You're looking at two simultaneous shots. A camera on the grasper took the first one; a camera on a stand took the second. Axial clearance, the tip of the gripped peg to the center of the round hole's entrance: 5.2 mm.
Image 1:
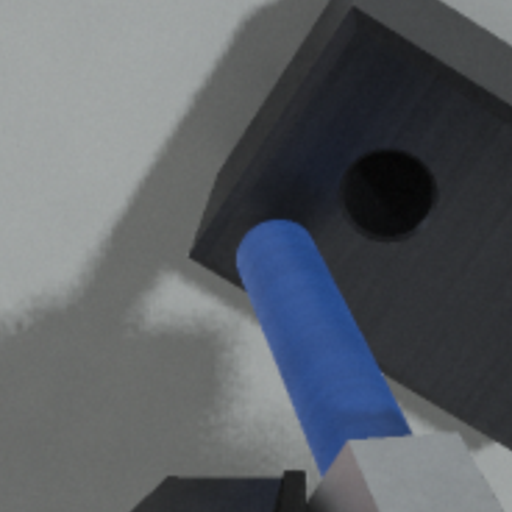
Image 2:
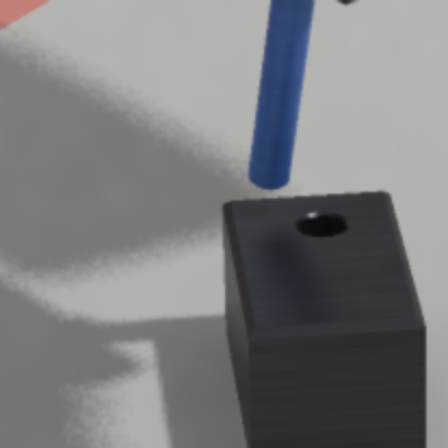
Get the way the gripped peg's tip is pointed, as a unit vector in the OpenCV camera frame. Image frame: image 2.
[-0.10, 0.67, 0.73]

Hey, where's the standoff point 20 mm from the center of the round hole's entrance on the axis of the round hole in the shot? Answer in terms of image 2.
[320, 103]

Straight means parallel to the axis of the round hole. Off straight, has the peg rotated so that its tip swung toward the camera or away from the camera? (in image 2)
Away from the camera

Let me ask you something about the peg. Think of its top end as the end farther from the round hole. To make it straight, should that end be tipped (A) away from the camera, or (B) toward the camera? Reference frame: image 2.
A

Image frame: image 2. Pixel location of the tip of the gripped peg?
[268, 179]

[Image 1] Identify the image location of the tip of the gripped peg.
[274, 253]

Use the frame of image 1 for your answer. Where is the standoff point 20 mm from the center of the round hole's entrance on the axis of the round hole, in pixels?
[382, 290]

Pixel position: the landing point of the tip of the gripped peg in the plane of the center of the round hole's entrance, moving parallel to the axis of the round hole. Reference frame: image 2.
[269, 209]

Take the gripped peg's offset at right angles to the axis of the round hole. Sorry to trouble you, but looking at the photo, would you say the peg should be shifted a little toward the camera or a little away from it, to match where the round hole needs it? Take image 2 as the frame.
toward

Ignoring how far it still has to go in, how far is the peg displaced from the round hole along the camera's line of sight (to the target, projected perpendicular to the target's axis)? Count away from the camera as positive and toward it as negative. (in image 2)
+5.0 mm

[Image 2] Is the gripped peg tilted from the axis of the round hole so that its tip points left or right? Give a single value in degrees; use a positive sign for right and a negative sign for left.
-7

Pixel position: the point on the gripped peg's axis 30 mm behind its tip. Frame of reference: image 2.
[289, 22]

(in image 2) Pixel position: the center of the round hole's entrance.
[322, 224]

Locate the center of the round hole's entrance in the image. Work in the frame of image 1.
[388, 195]

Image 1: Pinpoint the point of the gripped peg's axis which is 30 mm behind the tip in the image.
[362, 444]

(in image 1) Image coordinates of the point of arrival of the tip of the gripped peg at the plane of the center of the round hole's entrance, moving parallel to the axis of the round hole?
[279, 230]

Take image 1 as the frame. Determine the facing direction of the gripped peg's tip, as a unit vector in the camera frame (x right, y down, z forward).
[-0.23, -0.36, 0.90]
